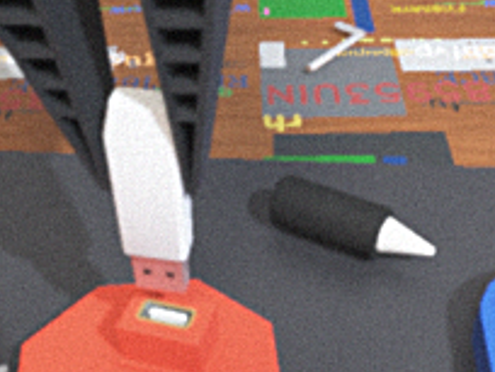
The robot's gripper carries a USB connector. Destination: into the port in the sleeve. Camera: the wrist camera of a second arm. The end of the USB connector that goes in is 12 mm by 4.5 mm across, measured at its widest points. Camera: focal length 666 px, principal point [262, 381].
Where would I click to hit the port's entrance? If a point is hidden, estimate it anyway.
[166, 314]
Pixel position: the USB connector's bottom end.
[163, 283]
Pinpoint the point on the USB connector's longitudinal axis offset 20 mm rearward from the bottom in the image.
[155, 218]
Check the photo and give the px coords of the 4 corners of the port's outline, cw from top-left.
[147, 302], [192, 312], [186, 326], [139, 316]
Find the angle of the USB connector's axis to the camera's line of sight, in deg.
44
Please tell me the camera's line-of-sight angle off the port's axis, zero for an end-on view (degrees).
43
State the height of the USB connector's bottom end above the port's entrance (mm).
11.1
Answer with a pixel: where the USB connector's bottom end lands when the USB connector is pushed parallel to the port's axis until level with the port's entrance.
[168, 315]
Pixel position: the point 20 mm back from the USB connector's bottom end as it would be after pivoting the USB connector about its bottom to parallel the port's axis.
[151, 217]
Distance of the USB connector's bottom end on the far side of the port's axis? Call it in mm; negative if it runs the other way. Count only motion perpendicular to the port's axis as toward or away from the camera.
-0.5
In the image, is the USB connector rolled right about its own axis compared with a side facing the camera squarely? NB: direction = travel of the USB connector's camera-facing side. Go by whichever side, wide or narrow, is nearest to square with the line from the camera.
No
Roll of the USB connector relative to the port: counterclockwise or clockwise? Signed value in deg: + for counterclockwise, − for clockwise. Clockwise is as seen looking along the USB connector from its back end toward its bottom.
8
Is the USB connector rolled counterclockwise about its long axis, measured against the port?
Yes
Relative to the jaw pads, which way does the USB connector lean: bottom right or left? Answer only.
Left
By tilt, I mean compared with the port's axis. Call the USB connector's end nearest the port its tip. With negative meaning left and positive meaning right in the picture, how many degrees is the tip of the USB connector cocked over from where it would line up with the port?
-2°
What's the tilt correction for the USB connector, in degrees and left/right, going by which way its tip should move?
2° right
